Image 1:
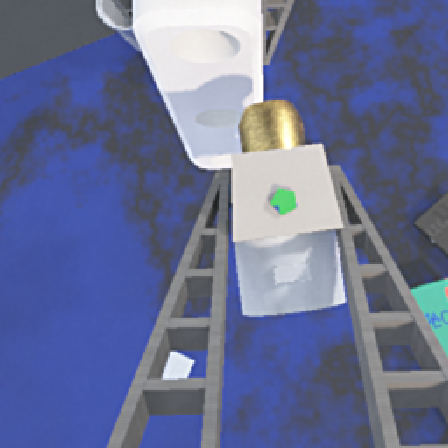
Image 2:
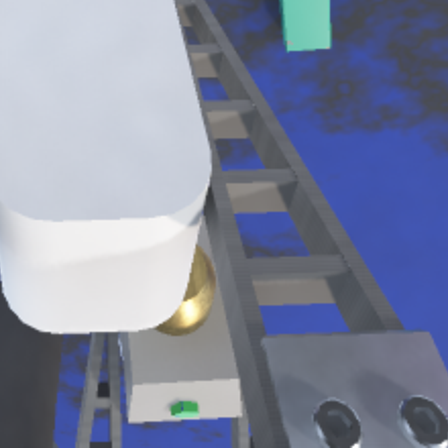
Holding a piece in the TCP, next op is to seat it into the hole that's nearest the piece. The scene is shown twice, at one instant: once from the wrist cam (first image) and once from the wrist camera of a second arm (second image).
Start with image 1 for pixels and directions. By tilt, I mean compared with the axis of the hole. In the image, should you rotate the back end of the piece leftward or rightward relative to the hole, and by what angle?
Leftward, 5°
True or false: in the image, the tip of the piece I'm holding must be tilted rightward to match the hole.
True
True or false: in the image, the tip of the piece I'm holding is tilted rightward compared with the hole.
False
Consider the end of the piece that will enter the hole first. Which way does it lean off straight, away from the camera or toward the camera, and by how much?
Toward the camera, 7°
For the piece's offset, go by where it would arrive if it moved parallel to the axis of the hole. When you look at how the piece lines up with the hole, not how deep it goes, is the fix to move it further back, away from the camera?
No
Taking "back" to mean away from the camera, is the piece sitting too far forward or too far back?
too far back
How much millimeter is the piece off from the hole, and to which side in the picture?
13.8 mm to the right
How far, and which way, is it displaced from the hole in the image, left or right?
13.8 mm right
